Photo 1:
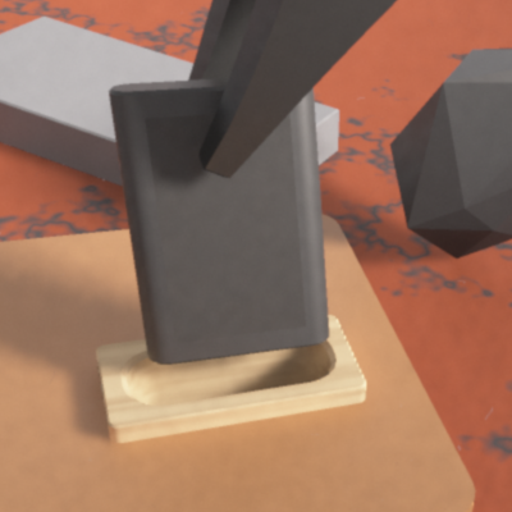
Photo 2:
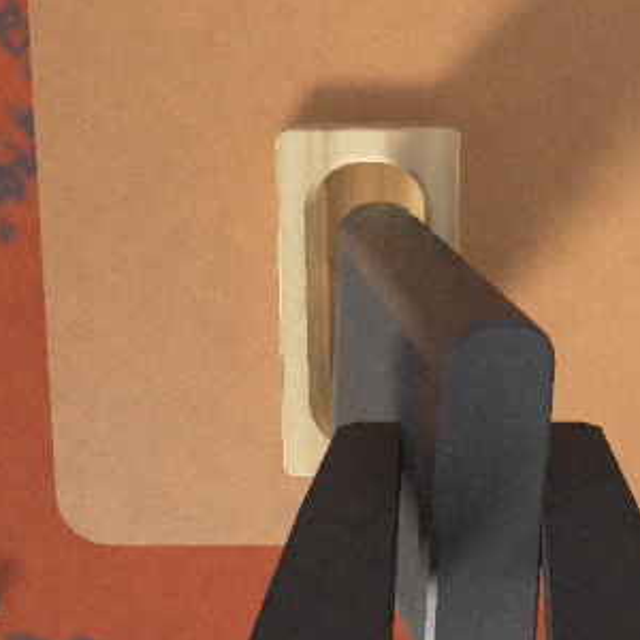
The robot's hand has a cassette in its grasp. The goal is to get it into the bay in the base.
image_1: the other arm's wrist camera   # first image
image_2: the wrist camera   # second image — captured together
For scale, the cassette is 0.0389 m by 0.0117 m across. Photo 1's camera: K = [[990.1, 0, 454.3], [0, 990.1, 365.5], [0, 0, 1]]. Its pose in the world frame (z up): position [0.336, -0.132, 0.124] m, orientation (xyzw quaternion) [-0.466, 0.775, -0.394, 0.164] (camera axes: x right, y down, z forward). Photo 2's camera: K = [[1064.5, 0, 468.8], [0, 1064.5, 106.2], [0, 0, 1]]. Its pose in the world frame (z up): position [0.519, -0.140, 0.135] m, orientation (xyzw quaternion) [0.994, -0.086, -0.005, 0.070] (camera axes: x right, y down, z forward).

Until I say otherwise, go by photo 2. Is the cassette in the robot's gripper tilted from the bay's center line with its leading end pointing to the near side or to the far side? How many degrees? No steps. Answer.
Far side, 5°

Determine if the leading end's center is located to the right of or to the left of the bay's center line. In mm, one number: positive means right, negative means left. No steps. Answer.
+1.4

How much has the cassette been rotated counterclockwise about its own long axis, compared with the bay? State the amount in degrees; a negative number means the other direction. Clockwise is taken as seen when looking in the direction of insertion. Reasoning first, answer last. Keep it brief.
Across its leading end, its midline runs from (338,332) to (406,330)
Matched to the bay, that would run from (338,335) to (407,328)
So it's rolled about 4° clockwise
=> -4

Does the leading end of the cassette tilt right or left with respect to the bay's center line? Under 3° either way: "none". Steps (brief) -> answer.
Leading end at (372,331)
50 mm back along its center line: (474,488)
If it were straight, that would be at (329,505)
The difference has a component of 136.8 px right
At about 9.87 px/mm, that's 136.8 / 9.87 = 13.9 mm
Its rear end leans asin(13.9 / 50) = 16° that way, so its leading end points left
=> Left

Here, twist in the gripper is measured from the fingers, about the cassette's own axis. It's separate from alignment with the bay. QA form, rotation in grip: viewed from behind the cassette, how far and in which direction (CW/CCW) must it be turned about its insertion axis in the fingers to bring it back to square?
3° CCW

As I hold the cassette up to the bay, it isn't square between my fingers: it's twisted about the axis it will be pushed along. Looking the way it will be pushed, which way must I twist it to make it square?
Counterclockwise

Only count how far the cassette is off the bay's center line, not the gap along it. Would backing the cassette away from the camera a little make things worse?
Yes

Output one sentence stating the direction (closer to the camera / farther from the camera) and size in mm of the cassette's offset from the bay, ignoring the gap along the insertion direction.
The cassette is 2.0 mm farther from the camera.

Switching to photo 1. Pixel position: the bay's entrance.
(231,365)

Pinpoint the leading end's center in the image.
(240,346)

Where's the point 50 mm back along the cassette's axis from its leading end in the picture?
(215,113)

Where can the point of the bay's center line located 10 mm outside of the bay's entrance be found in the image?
(230,329)

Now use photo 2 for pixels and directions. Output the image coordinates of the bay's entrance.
(369,306)

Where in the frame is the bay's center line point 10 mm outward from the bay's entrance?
(363,329)

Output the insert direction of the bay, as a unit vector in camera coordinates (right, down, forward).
[0.00, -0.14, 0.99]

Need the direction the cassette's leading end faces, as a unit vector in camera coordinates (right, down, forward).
[-0.29, -0.12, 0.95]

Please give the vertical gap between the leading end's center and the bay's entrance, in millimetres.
4.4 mm

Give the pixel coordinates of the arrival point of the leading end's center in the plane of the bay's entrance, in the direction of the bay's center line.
(375,321)

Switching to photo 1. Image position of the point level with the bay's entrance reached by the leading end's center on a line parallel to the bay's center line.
(241,361)
